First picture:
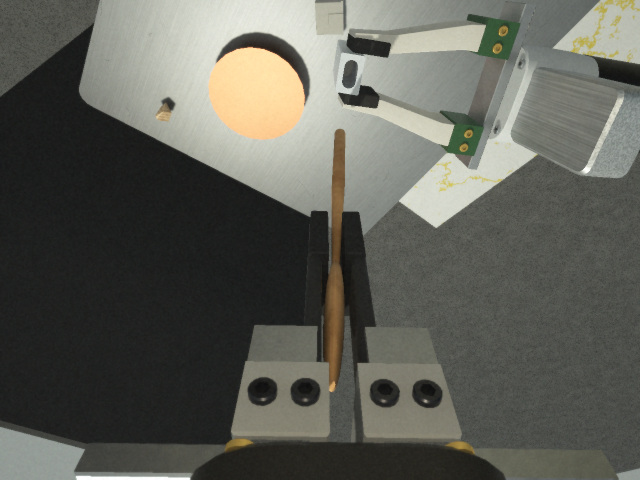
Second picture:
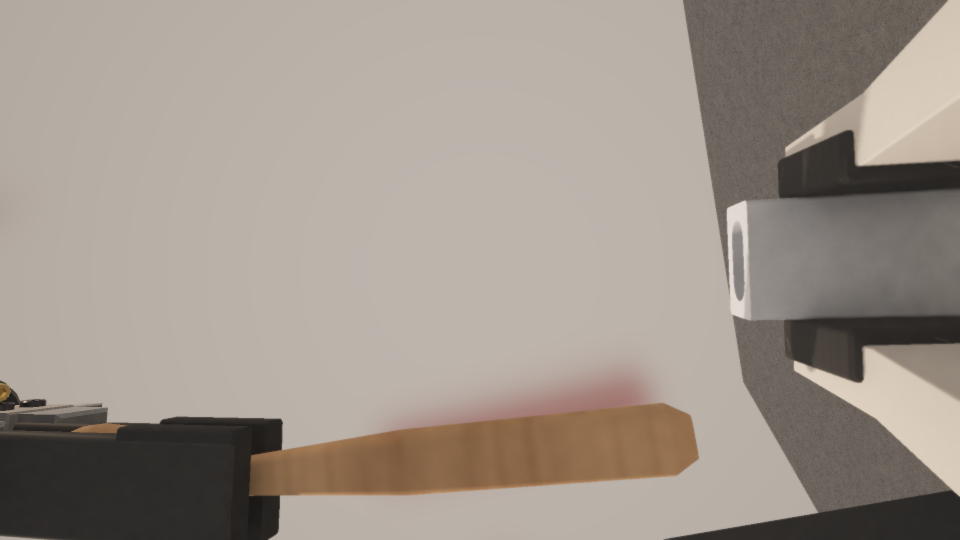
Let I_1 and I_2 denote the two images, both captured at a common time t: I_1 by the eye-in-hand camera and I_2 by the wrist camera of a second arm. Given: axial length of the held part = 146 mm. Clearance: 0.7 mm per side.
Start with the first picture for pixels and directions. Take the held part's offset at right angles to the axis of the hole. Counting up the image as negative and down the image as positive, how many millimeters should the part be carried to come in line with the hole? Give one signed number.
-28.8 mm
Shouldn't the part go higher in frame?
Yes
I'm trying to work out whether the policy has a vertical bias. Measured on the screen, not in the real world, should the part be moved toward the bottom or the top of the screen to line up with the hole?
Top
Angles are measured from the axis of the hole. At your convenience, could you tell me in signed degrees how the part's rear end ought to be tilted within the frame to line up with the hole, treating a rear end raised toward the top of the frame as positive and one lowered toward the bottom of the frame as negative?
+7°
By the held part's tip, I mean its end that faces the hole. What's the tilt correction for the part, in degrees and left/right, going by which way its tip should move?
2° left
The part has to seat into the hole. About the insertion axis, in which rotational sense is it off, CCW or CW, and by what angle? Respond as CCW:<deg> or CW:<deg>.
CCW:8
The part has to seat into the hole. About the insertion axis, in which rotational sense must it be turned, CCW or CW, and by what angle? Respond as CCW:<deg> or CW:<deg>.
CW:8
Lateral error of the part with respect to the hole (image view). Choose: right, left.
Left
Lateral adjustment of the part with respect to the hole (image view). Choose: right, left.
Right
